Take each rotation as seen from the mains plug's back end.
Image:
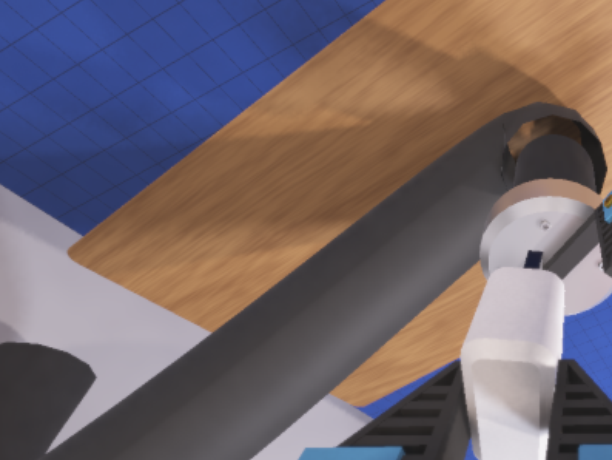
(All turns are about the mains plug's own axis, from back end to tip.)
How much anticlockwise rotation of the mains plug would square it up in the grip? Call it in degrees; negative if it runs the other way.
6.2
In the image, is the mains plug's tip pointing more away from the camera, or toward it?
away
